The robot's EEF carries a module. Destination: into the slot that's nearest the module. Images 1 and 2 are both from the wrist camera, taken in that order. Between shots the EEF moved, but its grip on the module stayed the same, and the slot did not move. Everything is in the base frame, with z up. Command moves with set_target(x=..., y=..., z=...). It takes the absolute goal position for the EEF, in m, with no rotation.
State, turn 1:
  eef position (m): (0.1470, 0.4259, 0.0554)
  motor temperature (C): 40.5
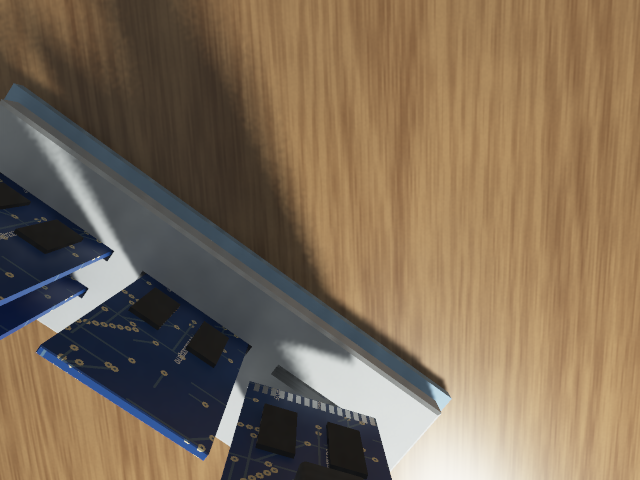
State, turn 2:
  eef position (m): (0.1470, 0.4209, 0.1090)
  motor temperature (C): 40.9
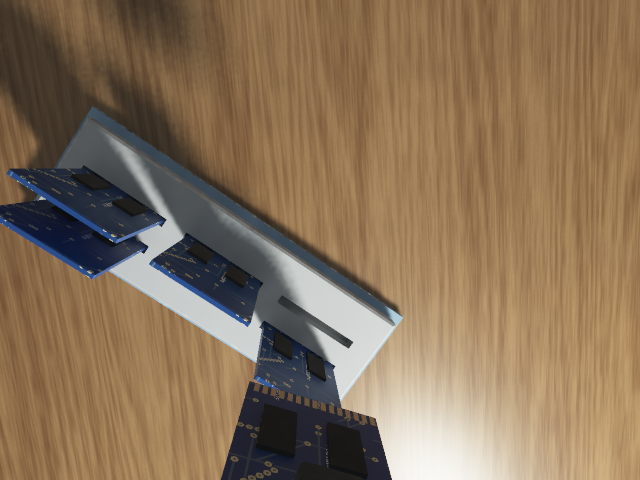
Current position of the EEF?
(0.1470, 0.4209, 0.1090)

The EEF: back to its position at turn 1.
set_target(x=0.1470, y=0.4259, z=0.0554)

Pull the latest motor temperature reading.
40.9 C

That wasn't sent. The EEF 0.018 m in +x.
set_target(x=0.1650, y=0.4209, z=0.1090)
